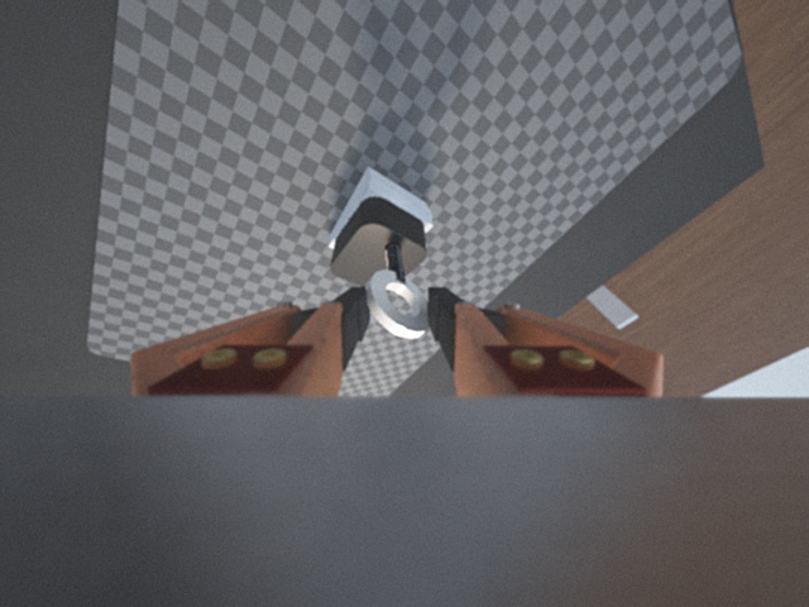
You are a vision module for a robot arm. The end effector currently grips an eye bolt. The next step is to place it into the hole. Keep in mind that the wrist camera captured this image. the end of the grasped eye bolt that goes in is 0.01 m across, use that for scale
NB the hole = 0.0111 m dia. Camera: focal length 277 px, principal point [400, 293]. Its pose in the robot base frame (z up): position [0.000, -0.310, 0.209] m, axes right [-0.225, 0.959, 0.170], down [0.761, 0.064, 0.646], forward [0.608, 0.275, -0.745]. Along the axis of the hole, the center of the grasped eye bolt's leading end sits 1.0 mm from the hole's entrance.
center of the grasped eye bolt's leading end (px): [393, 249]
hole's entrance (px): [393, 248]
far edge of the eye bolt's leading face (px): [393, 255]
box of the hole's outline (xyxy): [384, 242, 401, 254]
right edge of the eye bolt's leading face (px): [400, 249]
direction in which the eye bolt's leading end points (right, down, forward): [-0.10, -0.71, 0.70]
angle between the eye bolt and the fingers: 36 degrees
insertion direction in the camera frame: [0.00, -0.82, 0.57]
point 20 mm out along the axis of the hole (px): [392, 272]
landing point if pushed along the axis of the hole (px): [393, 248]
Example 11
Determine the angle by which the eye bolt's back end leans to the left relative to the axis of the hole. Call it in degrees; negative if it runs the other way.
-5
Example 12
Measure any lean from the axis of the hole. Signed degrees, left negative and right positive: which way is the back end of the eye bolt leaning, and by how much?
+5°
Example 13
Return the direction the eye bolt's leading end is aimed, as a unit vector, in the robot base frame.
[-0.09, 0.05, -0.99]
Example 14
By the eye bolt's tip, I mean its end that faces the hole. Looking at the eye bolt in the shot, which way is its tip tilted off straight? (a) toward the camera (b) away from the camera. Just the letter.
b
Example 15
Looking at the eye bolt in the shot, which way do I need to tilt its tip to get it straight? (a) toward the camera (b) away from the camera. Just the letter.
a
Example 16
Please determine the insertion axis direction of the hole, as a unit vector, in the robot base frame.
[-0.27, 0.11, -0.96]
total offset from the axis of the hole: 0 mm
